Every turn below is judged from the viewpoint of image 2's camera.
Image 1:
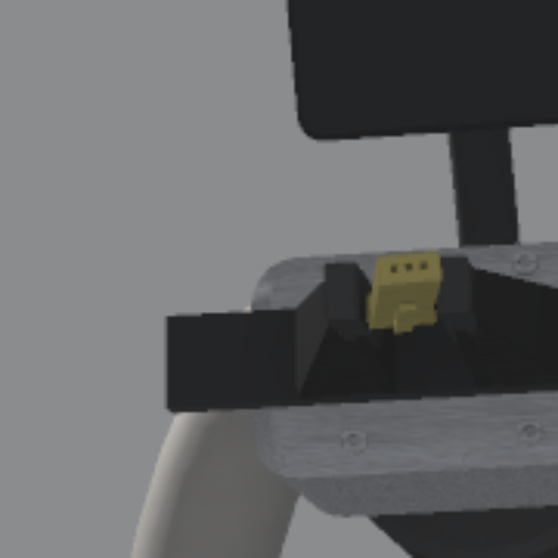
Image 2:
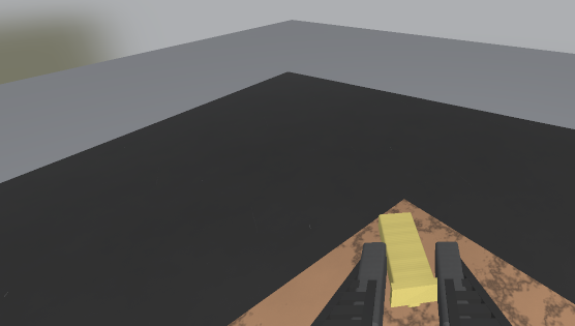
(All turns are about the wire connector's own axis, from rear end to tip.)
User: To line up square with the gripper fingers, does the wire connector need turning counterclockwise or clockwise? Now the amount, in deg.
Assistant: Counterclockwise, 6°

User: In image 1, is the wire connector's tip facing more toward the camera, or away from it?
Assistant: Toward

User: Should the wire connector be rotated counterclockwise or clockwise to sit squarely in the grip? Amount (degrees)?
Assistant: Counterclockwise, 6°
